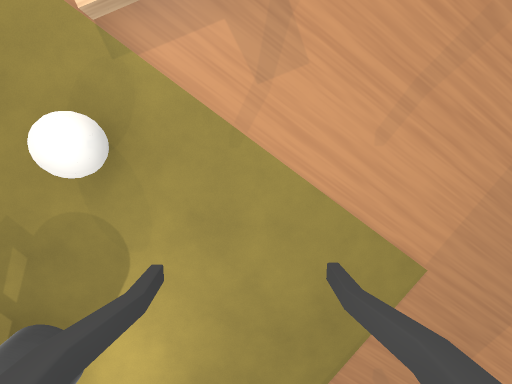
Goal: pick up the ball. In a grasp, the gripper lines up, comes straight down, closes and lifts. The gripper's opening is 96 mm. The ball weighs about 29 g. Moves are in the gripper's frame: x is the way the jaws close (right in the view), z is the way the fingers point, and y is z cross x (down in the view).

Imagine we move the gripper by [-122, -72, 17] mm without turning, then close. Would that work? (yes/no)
no

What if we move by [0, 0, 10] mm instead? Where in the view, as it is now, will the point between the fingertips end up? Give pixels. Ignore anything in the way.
[246, 264]

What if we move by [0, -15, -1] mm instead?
[246, 248]

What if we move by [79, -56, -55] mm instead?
[463, 198]
